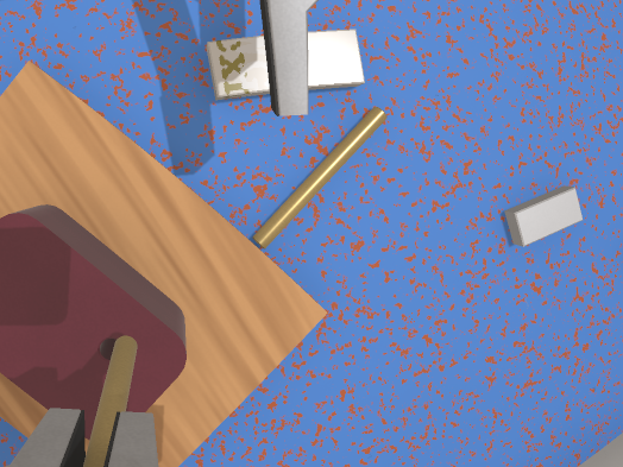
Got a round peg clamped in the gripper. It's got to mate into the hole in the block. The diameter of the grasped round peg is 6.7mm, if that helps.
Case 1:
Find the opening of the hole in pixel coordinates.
[111, 350]
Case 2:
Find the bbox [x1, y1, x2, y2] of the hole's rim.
[99, 338, 122, 360]
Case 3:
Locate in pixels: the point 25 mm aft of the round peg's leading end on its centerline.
[116, 389]
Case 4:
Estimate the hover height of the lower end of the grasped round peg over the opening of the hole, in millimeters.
12.1
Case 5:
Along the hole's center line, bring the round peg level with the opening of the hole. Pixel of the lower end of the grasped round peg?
[129, 333]
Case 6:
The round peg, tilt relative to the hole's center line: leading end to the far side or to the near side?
near side
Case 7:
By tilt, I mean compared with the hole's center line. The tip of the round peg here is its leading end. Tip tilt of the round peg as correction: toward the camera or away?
As correction, the tip should be tilted 9° away from the camera.
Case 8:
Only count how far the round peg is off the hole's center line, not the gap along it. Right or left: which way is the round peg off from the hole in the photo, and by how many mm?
Right, 3.9 mm
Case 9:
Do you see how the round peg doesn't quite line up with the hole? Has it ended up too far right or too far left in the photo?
It's ended up too far right.
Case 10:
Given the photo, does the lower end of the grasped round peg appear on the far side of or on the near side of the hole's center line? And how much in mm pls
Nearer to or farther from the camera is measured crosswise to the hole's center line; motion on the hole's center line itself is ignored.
6.9 mm to the near side
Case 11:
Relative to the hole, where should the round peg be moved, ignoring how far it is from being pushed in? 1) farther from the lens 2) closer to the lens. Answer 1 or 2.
1
